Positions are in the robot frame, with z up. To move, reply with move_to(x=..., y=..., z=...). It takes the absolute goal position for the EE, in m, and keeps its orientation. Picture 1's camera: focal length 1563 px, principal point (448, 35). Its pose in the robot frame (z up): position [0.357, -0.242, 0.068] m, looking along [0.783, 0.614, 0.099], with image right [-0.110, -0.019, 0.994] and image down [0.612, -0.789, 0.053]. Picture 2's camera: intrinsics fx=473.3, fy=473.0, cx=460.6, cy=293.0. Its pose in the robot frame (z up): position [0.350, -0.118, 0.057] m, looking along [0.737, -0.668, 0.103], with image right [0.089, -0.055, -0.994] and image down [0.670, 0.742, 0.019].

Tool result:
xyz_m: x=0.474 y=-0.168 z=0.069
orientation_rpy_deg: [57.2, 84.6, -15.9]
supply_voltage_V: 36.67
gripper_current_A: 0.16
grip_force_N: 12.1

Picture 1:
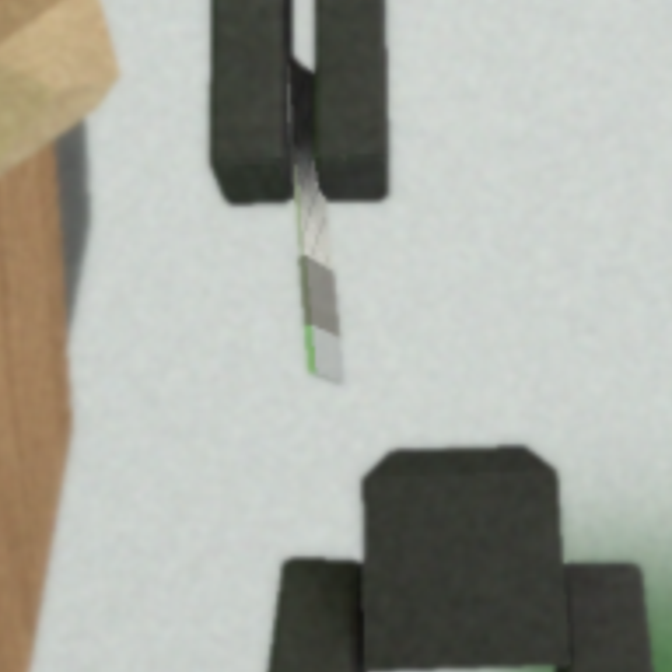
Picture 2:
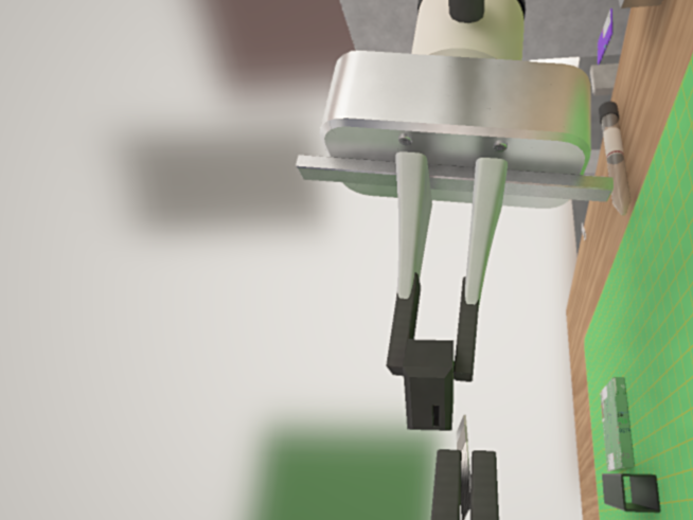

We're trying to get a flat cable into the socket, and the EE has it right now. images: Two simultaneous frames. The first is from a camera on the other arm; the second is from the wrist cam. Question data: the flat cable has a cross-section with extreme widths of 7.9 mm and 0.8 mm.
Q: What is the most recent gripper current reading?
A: 0.16 A
